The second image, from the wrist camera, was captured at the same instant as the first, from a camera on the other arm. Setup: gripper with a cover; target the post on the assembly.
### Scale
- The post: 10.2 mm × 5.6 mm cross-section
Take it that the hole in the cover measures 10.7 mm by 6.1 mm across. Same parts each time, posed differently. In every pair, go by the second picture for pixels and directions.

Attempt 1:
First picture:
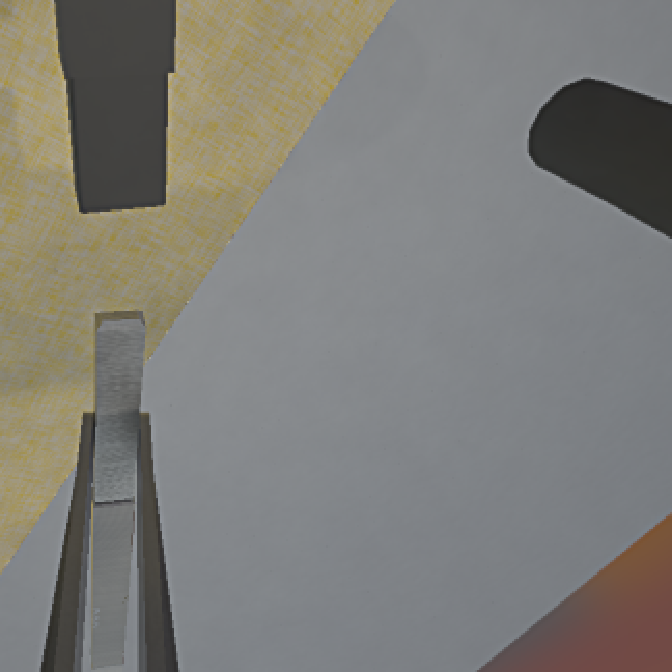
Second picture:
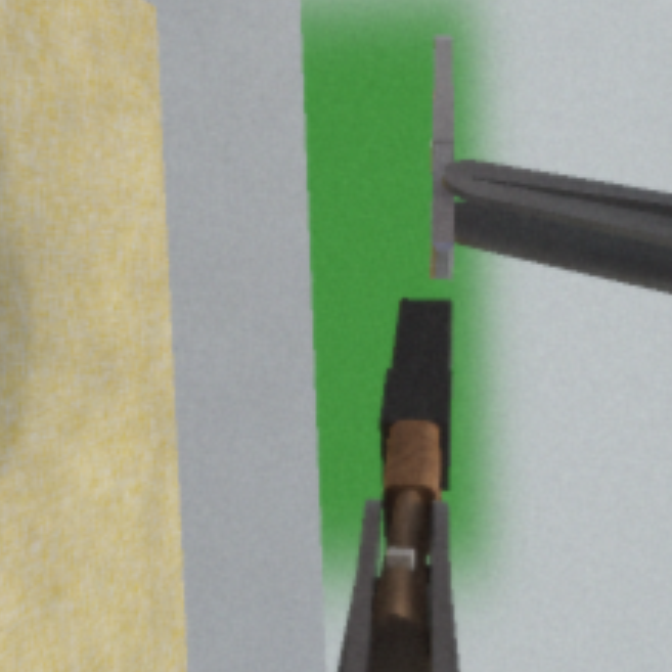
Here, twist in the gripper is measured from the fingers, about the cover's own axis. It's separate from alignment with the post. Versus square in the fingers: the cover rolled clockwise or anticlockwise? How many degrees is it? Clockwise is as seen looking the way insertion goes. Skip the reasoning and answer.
anticlockwise, 3.2 degrees
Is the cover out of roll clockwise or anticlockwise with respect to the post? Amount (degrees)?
anticlockwise, 2.5 degrees
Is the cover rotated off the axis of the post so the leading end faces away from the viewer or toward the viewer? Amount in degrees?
toward, 3.1 degrees
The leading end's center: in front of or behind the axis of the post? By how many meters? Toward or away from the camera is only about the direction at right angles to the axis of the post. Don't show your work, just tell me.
behind, 0.0006 m
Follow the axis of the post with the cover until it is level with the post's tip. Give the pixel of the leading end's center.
(428, 266)
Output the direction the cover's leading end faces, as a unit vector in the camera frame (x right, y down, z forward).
[-0.01, -0.58, 0.82]

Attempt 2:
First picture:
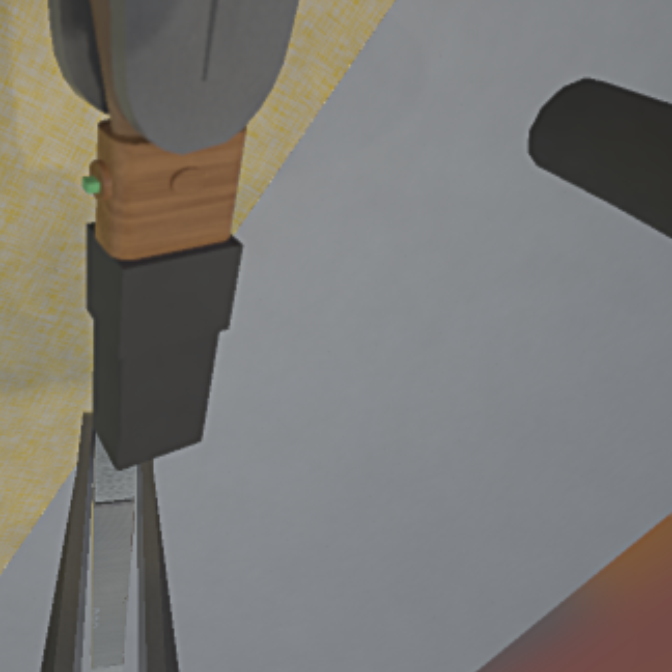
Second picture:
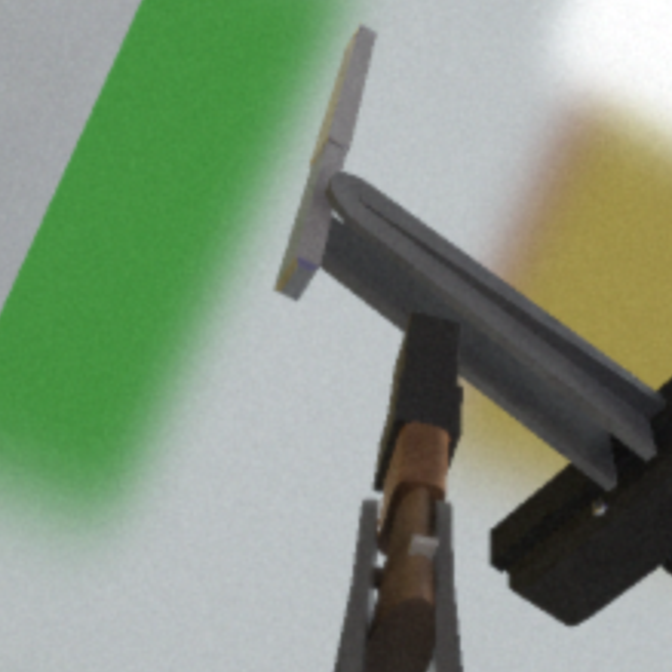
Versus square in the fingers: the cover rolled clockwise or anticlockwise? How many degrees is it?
clockwise, 11.7 degrees
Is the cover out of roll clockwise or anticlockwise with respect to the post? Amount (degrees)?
anticlockwise, 17.3 degrees
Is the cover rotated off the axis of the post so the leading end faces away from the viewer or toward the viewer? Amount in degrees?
away, 1.7 degrees
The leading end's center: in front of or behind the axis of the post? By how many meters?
behind, 0.0112 m
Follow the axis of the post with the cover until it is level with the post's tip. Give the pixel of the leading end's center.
(427, 344)
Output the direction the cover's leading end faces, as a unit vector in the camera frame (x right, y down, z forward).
[-0.01, -0.50, 0.86]

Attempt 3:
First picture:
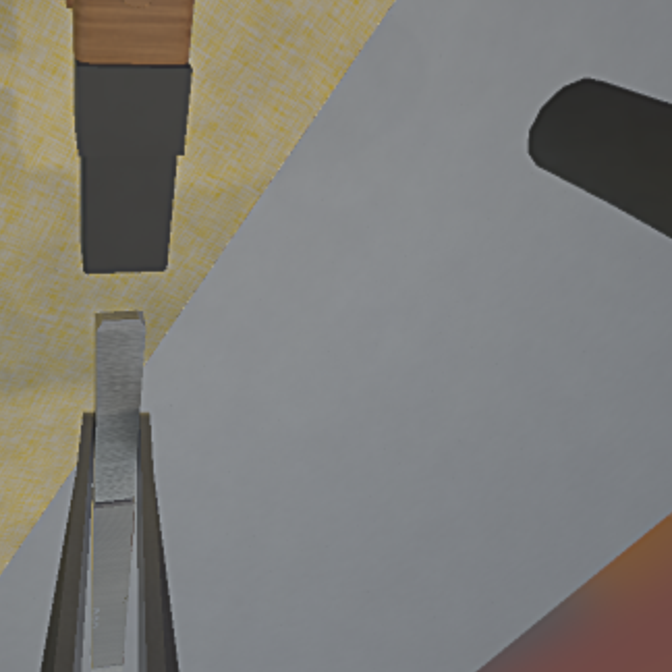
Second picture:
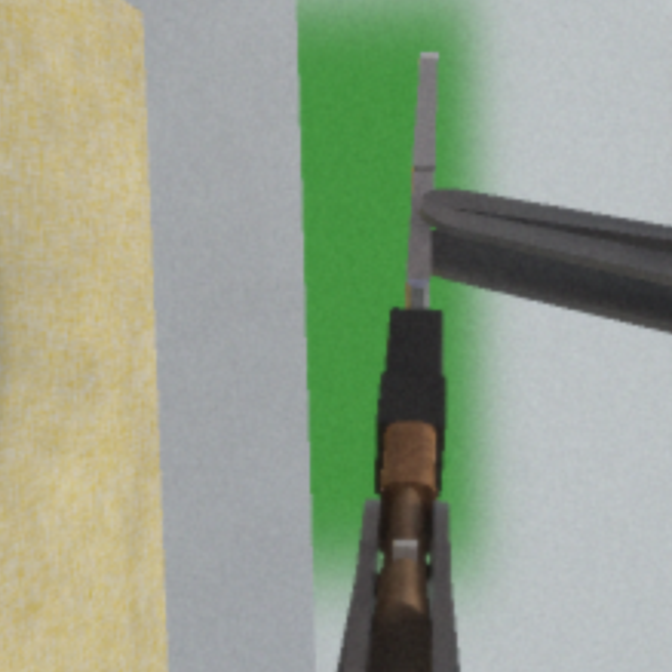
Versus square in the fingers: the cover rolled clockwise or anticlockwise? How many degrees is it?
0.0 degrees
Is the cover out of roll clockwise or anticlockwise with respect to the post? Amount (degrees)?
0.0 degrees
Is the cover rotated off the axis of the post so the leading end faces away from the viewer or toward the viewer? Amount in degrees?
0.0 degrees
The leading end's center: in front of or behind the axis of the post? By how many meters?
0.0000 m
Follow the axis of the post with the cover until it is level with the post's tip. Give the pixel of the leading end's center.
(417, 301)
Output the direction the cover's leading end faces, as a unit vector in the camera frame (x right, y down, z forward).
[-0.05, -0.53, 0.84]

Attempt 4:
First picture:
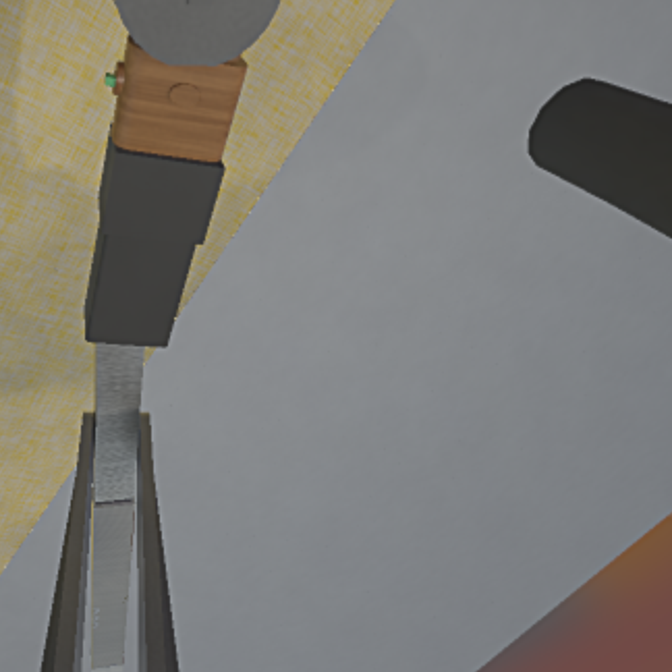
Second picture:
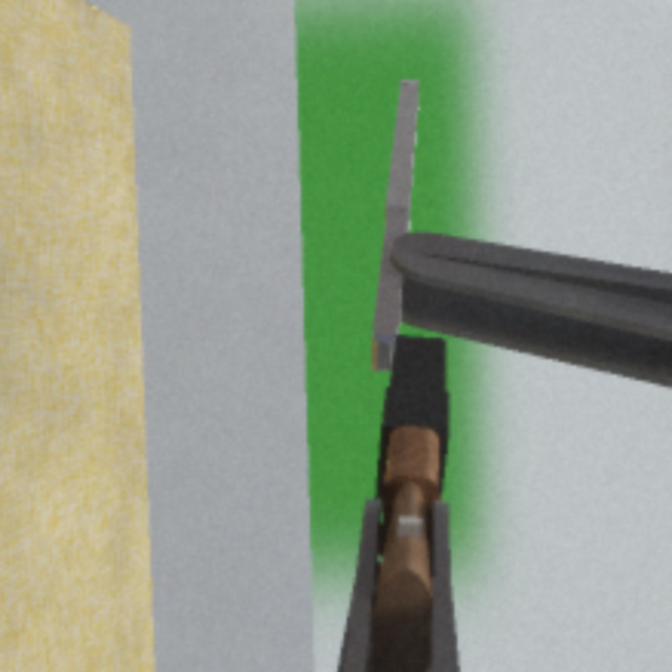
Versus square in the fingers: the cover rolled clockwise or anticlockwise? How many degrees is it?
clockwise, 2.4 degrees
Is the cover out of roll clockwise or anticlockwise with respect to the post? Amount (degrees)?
clockwise, 2.4 degrees
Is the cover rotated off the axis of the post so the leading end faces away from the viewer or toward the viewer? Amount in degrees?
away, 8.1 degrees
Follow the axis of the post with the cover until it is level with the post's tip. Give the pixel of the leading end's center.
(418, 358)
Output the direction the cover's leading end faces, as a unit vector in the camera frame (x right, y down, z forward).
[-0.04, -0.41, 0.91]

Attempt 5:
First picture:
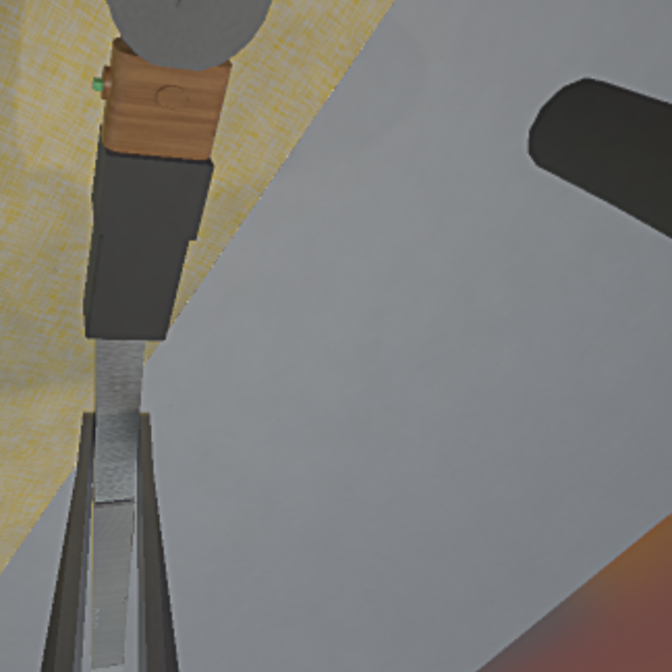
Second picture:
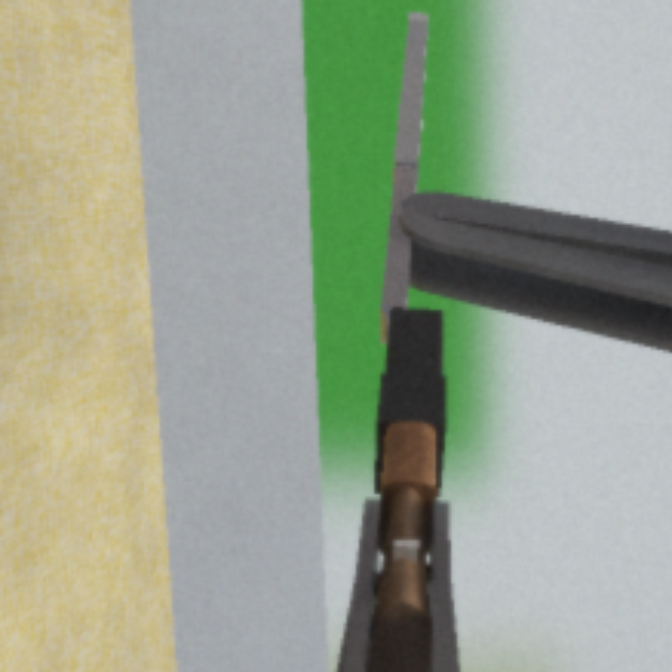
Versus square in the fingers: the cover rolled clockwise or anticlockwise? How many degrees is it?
clockwise, 0.4 degrees
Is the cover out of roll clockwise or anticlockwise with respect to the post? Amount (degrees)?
clockwise, 0.4 degrees
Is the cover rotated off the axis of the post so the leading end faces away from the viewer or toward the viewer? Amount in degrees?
away, 6.1 degrees
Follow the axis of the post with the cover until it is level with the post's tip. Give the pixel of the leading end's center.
(415, 331)
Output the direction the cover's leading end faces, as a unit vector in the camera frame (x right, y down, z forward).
[-0.05, -0.53, 0.84]

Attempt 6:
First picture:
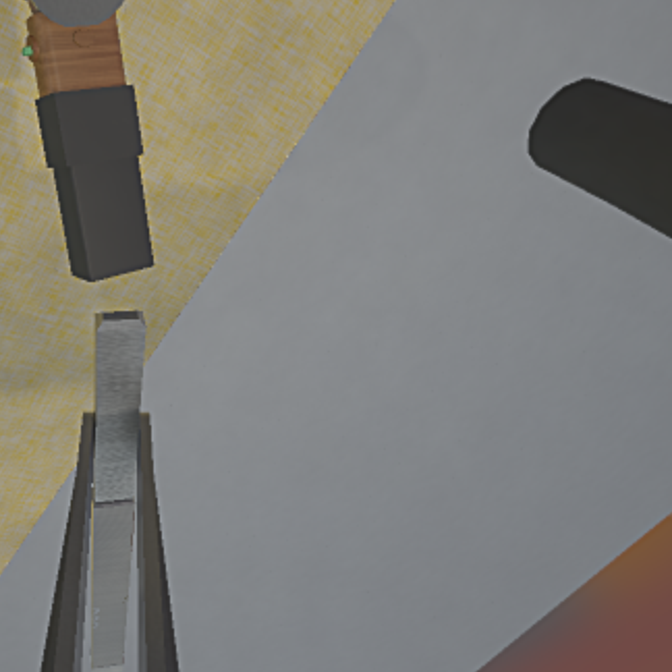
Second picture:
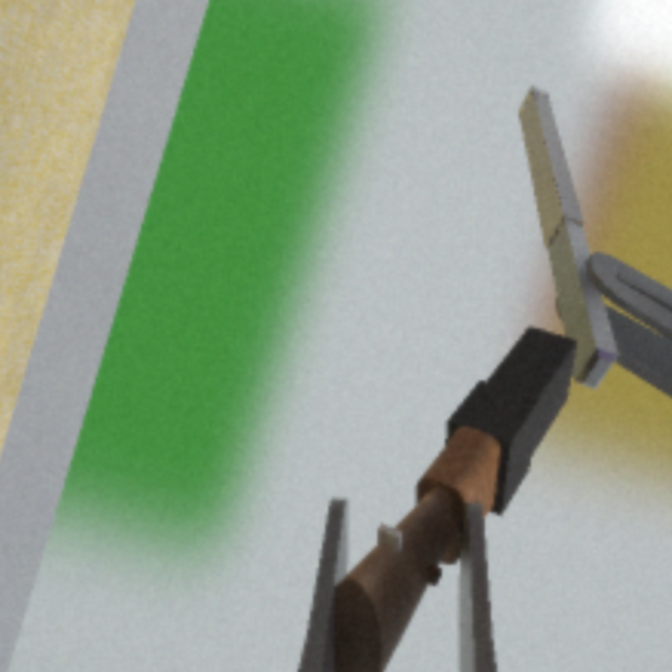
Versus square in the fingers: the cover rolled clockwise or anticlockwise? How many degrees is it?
clockwise, 0.3 degrees
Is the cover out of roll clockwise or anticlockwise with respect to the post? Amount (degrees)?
anticlockwise, 20.7 degrees
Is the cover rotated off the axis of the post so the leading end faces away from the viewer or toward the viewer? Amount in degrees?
away, 9.2 degrees
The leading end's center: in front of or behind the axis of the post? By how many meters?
in front, 0.0071 m
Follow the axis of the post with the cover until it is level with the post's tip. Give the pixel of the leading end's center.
(547, 355)
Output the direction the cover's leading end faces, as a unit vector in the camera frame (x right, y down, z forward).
[0.39, -0.44, 0.81]
